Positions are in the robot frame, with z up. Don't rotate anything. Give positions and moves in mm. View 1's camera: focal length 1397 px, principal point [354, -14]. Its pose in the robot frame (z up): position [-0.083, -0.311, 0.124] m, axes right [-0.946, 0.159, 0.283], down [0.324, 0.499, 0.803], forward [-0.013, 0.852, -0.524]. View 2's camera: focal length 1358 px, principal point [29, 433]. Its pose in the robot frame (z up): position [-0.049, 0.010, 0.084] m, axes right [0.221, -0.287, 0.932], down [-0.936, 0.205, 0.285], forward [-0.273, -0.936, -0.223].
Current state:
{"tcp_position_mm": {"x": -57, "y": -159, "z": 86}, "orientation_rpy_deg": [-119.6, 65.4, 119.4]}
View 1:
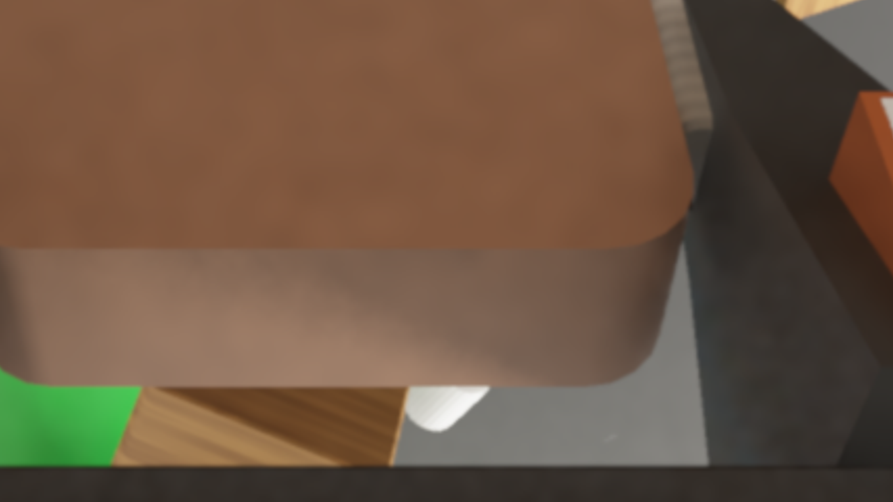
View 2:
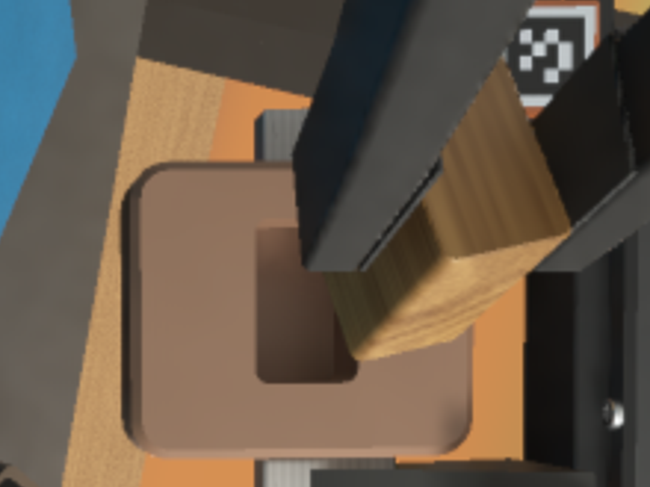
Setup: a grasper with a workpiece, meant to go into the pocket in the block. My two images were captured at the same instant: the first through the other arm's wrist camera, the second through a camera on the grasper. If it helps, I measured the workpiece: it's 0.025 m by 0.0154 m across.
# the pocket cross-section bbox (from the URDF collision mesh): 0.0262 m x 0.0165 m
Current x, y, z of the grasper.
{"x": -57, "y": -159, "z": 86}
